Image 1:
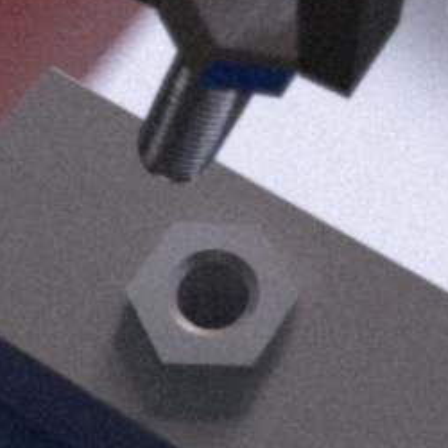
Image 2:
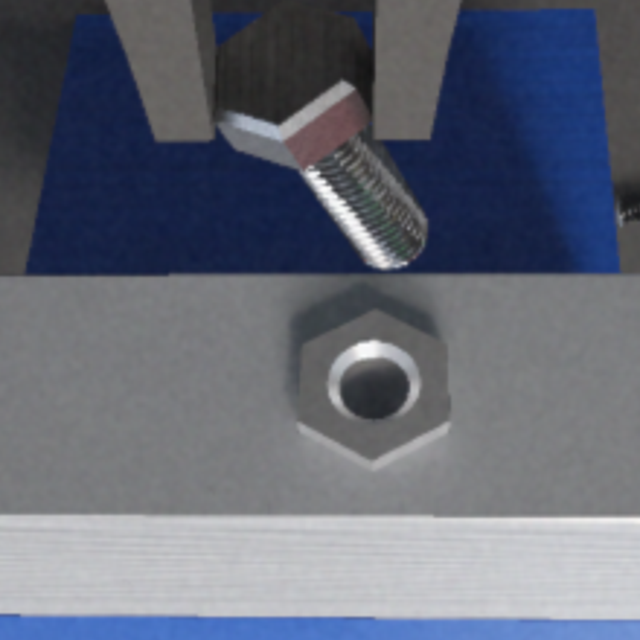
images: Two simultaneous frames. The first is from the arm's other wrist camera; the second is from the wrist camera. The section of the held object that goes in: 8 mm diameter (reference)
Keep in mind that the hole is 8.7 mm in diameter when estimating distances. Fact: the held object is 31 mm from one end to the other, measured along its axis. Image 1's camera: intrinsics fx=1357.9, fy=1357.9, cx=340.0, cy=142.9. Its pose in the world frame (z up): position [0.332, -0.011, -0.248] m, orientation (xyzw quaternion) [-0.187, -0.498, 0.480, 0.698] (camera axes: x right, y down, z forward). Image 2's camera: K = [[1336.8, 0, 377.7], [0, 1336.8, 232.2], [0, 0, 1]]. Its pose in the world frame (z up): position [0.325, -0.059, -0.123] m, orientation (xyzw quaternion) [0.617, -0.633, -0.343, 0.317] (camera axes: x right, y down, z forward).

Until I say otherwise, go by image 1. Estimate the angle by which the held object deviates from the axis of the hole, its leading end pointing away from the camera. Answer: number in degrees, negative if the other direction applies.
+6
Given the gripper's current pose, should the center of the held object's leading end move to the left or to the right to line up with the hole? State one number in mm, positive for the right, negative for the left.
+2.3
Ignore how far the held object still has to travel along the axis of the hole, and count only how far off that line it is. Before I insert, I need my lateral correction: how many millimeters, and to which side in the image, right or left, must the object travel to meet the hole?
2.3 mm, right
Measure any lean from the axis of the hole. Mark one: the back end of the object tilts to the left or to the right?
right
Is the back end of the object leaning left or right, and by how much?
Right, 16°
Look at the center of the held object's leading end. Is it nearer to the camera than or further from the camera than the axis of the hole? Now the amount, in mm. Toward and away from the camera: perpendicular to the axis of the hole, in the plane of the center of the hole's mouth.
2.2 mm further
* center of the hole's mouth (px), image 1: (212, 292)
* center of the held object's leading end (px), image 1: (174, 149)
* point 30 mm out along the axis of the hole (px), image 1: (200, 175)
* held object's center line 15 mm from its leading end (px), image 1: (210, 81)
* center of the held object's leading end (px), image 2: (392, 235)
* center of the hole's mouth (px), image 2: (373, 382)
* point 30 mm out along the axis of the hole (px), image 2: (362, 244)
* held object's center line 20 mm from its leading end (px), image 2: (325, 132)
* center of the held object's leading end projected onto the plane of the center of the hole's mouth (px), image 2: (400, 384)
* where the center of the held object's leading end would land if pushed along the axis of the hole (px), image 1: (191, 277)
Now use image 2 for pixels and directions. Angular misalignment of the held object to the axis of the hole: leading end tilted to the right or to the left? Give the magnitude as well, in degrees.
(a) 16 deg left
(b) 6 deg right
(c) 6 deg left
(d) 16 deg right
d
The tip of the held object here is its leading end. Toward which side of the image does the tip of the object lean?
Right
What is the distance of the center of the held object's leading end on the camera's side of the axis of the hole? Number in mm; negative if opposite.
+0.5
